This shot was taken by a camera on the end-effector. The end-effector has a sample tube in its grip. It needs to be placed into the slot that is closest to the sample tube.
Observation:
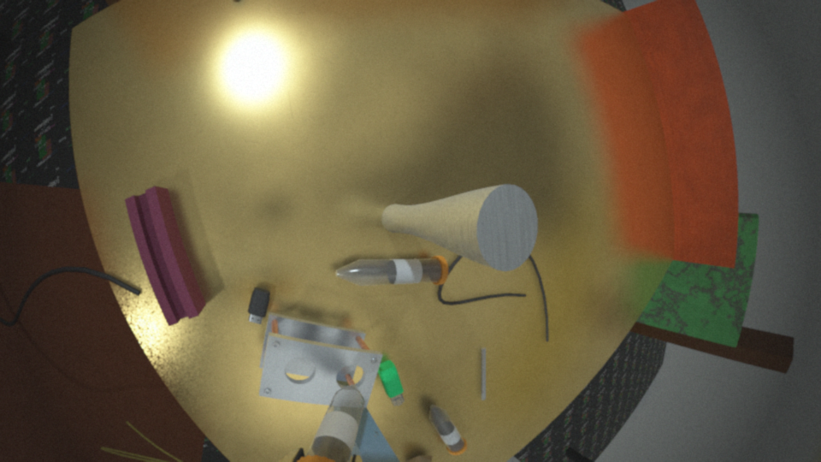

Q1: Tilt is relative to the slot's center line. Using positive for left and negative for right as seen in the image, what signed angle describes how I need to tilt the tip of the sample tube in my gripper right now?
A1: 23°

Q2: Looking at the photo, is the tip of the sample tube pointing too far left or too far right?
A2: It's pointing too far right.

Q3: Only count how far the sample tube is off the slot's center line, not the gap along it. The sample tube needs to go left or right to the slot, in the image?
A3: Right

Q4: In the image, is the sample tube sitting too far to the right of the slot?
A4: No

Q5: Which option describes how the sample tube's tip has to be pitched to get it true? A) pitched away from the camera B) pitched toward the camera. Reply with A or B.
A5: B

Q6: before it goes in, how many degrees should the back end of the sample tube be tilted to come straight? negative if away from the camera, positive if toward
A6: -13°

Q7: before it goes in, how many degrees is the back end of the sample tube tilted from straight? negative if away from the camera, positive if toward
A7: +13°
